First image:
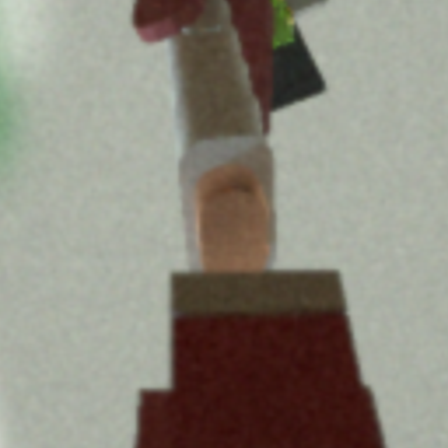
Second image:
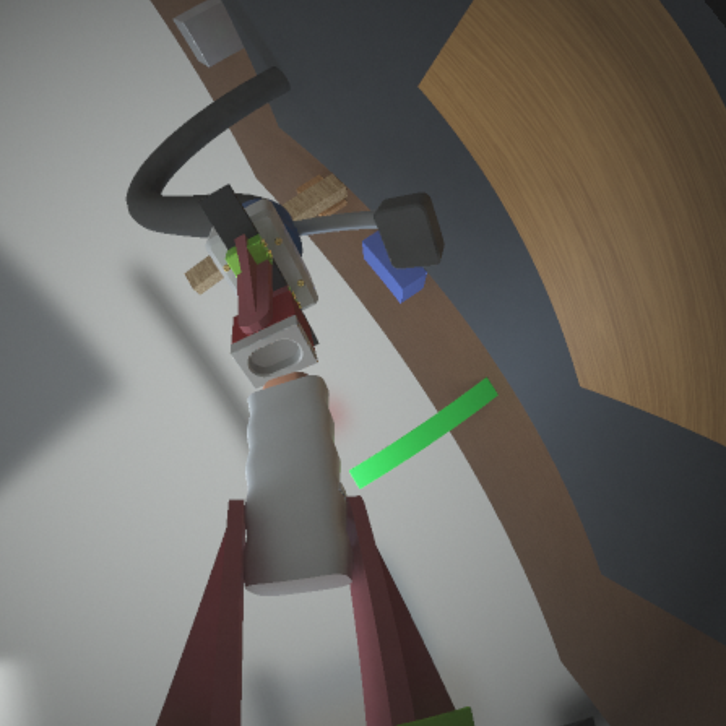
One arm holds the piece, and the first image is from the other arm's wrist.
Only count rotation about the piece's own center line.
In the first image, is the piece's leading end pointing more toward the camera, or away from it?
toward
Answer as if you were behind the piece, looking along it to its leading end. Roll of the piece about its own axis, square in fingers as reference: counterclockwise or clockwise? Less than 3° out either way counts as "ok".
counterclockwise
